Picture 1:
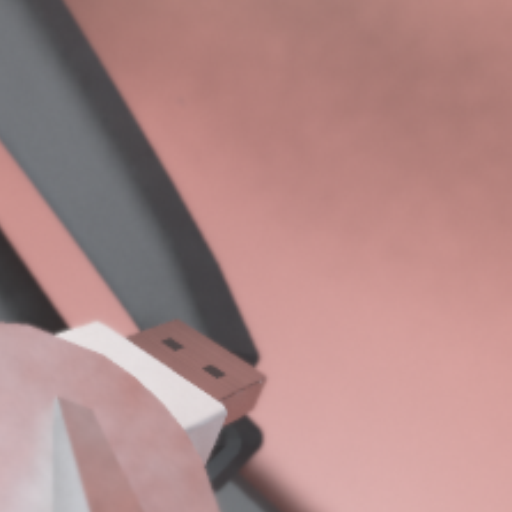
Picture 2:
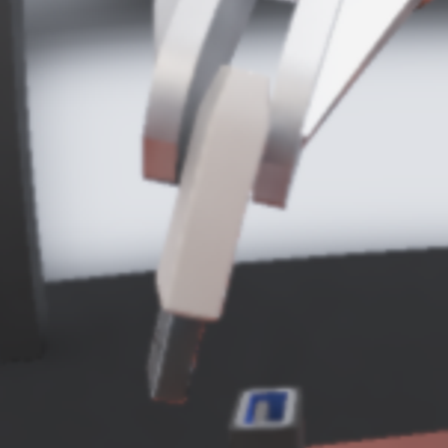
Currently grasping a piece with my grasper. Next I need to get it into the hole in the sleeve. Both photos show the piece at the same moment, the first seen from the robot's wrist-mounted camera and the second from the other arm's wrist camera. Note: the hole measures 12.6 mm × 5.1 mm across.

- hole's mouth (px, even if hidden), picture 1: (115, 424)
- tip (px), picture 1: (214, 363)
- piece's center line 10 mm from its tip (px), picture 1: (162, 386)
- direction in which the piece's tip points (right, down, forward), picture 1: [0.67, -0.14, 0.73]
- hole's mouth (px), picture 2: (266, 407)
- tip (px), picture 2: (165, 386)
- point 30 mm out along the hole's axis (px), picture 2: (253, 173)
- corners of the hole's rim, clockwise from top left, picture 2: (251, 393), (288, 391), (283, 422), (242, 424)
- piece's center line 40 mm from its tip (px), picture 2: (239, 90)
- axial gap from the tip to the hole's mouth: 2.1 mm
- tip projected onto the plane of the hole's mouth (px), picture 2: (166, 401)
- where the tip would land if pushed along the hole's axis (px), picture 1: (221, 363)

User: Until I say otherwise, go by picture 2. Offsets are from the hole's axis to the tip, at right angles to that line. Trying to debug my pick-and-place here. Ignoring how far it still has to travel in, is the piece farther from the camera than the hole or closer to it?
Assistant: Farther

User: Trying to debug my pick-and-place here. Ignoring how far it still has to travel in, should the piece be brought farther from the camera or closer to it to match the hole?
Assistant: Closer

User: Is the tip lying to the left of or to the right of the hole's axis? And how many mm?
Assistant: left, 13.1 mm

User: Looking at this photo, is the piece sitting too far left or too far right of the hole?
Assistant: It's sitting too far left.

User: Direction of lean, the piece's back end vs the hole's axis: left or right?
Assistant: right

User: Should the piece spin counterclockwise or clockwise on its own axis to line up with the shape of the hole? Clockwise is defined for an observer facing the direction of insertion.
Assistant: clockwise

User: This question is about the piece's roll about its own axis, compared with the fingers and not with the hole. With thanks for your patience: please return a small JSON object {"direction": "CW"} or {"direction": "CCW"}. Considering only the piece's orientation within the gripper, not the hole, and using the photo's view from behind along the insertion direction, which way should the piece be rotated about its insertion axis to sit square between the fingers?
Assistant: {"direction": "CW"}

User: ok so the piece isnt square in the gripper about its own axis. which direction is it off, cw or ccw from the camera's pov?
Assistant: ccw

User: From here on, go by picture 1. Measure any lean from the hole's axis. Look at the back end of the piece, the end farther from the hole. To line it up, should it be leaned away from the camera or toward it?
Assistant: Toward it

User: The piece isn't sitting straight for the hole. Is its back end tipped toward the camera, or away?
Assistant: Away

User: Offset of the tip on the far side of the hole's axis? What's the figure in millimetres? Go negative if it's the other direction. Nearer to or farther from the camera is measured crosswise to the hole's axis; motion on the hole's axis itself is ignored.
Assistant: -13.2

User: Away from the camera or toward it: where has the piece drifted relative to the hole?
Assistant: Toward it

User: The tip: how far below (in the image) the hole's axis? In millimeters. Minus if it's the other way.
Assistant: -5.9
